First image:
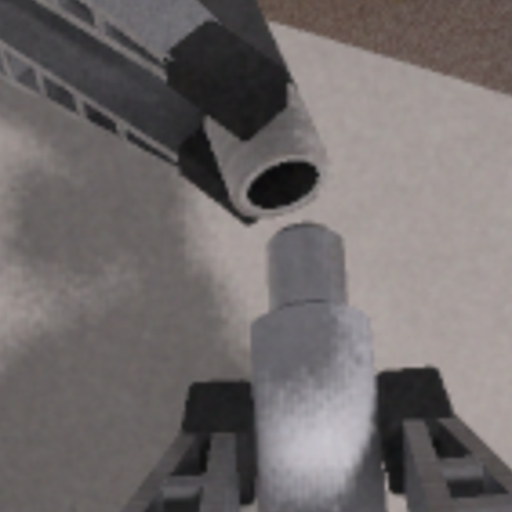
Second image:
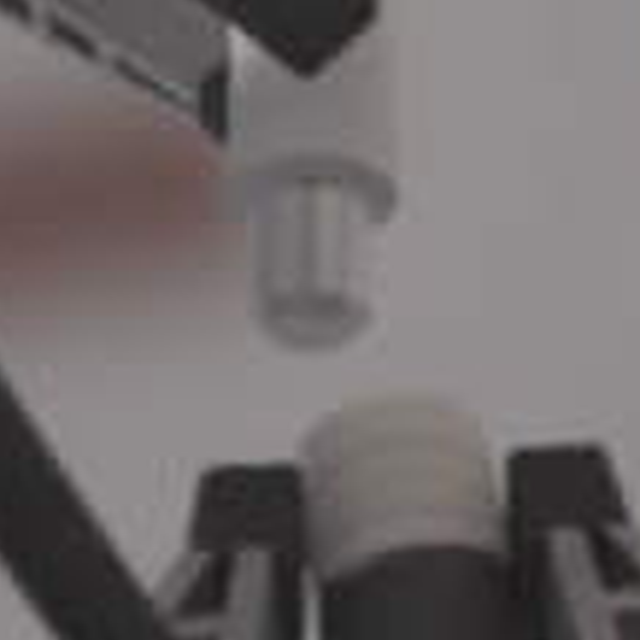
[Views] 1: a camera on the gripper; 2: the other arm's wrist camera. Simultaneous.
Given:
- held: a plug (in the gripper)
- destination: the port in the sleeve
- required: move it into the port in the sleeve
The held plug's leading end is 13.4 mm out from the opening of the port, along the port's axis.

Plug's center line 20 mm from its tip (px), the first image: [313, 367]
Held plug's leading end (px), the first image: [303, 234]

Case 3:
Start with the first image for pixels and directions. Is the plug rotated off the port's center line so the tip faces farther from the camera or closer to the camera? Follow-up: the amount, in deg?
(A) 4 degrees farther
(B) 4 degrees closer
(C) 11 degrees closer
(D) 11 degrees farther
B

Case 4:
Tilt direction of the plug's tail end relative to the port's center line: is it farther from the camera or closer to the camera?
Farther
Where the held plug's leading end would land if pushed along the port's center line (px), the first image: [274, 164]
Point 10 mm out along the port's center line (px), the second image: [378, 363]
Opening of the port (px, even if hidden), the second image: [392, 452]
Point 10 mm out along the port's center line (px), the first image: [304, 236]

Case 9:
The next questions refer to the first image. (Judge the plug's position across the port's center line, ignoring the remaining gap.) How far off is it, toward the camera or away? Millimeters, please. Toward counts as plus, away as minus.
+5.9 mm

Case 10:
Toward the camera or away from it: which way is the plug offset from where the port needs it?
Toward
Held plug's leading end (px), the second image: [309, 334]
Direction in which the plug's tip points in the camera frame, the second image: [-0.01, 0.84, -0.53]

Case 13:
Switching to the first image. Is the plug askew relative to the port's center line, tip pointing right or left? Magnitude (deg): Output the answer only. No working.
17 degrees right

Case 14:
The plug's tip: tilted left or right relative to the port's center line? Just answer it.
Right
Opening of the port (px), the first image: [283, 184]
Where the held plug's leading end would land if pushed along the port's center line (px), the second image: [324, 452]
